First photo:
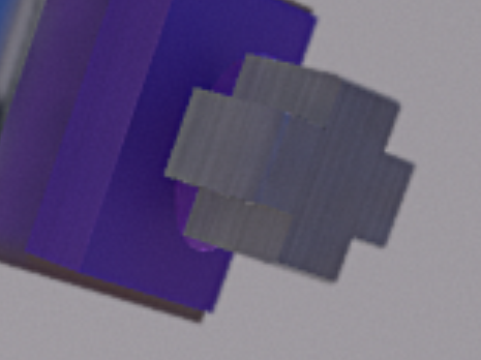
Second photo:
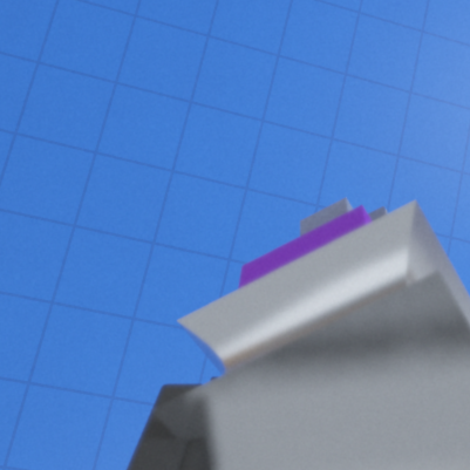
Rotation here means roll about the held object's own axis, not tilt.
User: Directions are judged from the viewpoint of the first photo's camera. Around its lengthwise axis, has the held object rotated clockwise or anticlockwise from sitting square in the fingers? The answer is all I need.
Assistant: clockwise
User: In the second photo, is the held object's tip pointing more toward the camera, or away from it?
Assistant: away
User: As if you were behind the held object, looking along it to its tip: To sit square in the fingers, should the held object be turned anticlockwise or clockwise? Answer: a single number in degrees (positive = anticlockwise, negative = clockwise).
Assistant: -28
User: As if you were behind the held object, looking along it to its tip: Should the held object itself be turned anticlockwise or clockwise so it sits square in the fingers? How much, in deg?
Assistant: clockwise, 28°
